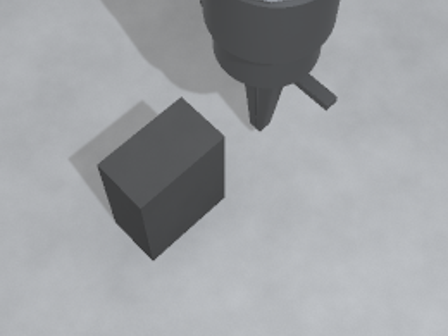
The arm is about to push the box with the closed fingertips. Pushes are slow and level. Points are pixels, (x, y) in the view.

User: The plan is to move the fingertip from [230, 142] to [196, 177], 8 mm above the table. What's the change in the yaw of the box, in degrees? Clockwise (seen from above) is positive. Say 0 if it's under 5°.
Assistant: 0
